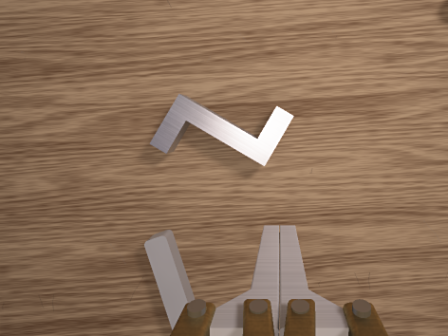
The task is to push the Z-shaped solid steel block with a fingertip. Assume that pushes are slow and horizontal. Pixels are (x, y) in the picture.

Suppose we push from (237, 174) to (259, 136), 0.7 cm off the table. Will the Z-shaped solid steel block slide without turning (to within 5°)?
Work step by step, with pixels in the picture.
In the picture, it goes mostly up.
The center of mass is at (223, 129).
The push's line passes right of the center of mass.
Pushing up, right of the center of mass, turns it counterclockwise.
Answer: No
